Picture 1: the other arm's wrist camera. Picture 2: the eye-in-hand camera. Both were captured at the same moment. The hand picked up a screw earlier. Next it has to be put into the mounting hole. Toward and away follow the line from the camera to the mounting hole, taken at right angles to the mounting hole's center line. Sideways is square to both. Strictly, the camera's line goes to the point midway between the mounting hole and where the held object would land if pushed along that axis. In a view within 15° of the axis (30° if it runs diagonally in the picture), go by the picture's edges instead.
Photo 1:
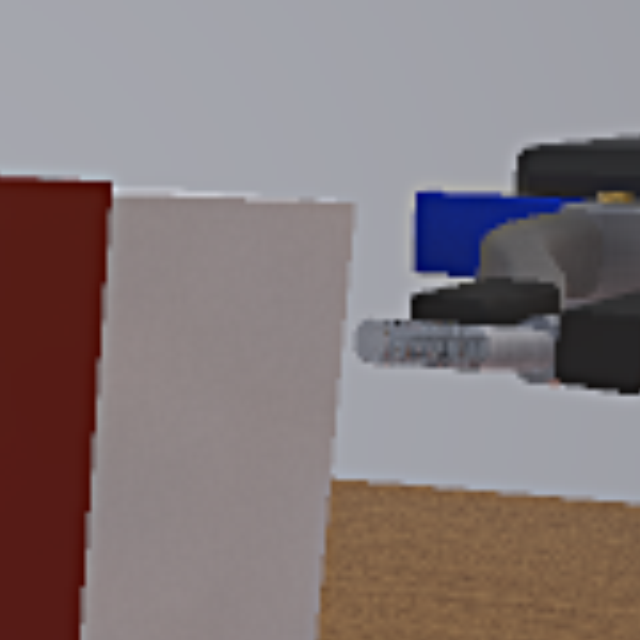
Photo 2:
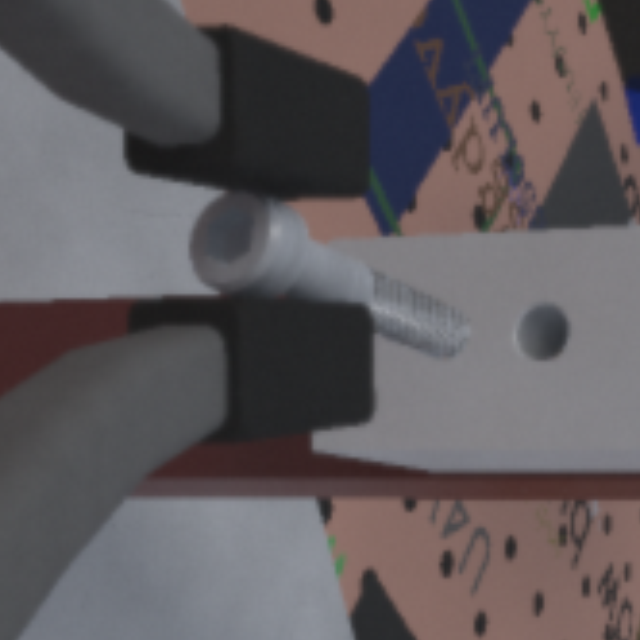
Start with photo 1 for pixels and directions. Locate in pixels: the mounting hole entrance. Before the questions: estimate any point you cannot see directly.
(252, 351)

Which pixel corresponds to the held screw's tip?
(369, 341)

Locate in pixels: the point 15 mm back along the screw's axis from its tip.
(471, 347)

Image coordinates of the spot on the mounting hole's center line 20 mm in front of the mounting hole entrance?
(397, 347)

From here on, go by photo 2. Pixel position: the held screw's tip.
(447, 334)

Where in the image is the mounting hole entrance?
(541, 332)

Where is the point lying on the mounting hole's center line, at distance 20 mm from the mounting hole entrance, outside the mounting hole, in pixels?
(450, 292)

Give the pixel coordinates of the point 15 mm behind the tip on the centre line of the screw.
(349, 290)

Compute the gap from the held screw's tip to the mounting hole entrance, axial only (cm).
2.03

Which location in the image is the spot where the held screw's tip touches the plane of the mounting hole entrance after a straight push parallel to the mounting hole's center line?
(540, 369)

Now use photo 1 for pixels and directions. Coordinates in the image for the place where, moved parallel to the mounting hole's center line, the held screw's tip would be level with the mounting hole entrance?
(224, 344)

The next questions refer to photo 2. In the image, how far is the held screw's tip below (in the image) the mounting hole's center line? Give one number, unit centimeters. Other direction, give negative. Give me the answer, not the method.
0.36

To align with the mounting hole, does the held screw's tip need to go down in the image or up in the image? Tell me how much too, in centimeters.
0.36 cm up

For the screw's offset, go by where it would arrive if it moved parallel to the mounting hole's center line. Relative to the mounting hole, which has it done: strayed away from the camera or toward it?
toward

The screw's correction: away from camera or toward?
Away from the camera.

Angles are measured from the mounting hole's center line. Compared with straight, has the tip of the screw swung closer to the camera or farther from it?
closer

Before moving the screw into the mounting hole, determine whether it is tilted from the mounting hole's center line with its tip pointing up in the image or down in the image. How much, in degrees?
2° down

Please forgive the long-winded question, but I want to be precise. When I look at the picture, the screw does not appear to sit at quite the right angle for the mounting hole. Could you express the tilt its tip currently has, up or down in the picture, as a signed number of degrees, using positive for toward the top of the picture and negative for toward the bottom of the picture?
-2°

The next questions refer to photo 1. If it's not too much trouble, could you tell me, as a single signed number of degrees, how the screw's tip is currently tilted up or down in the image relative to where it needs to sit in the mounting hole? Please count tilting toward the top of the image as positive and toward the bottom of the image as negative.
+4°
